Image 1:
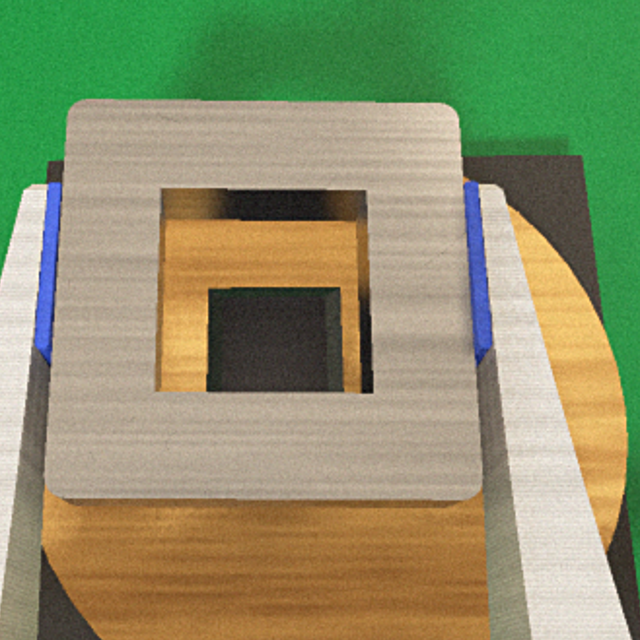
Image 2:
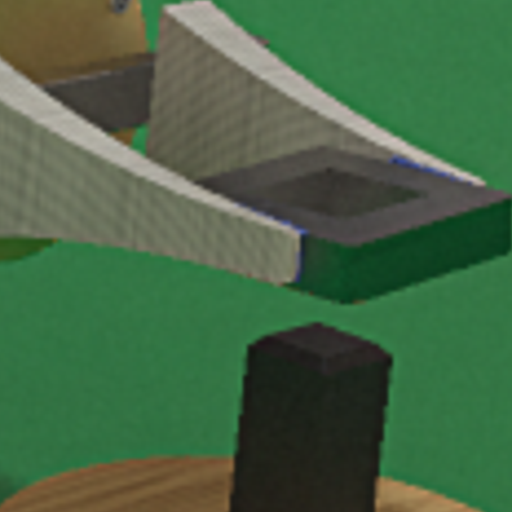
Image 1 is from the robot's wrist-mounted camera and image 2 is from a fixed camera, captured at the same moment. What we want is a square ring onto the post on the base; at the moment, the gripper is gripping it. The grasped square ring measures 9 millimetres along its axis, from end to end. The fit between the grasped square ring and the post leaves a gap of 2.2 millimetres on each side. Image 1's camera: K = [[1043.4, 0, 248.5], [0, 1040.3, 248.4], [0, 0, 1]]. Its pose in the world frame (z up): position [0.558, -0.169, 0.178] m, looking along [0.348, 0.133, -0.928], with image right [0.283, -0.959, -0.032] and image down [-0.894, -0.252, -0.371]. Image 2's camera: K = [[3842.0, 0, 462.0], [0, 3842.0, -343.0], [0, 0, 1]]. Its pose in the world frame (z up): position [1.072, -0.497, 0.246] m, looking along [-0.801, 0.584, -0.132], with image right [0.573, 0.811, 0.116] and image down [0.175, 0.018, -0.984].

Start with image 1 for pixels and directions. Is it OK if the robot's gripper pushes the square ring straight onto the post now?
Not yet. Tilt the square ring's tail end 2.7° left and 3.4° to the far side, pivoting on its leading end. Then slide it straight on.
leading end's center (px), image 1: (261, 312)
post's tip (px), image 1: (274, 346)
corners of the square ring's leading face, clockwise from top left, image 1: (80, 136), (440, 140), (462, 508), (58, 506)
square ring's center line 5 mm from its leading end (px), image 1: (262, 299)
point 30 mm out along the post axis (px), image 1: (271, 254)
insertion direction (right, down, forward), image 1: [0.03, 0.37, 0.93]
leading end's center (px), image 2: (335, 251)
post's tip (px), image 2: (321, 338)
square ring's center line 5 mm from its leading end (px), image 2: (336, 220)
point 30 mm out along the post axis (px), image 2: (343, 155)
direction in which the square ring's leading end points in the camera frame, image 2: [-0.04, 0.99, 0.14]
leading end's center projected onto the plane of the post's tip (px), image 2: (325, 336)
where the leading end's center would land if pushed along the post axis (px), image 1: (263, 349)
